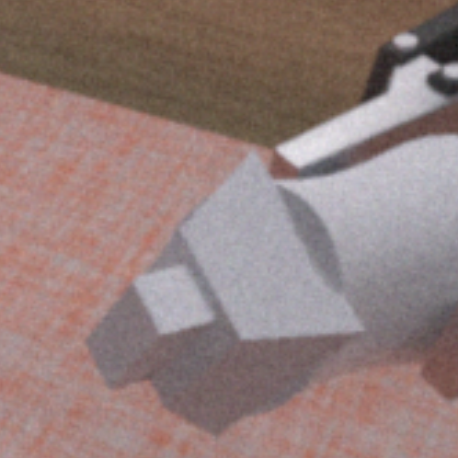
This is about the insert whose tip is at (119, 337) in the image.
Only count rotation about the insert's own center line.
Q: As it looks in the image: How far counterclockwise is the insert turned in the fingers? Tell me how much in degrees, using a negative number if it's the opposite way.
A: -18
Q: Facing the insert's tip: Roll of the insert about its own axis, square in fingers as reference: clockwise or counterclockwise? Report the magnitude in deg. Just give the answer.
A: 18 degrees clockwise
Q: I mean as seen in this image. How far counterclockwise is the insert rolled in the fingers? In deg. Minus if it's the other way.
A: -18
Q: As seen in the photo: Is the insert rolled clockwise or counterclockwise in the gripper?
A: Clockwise
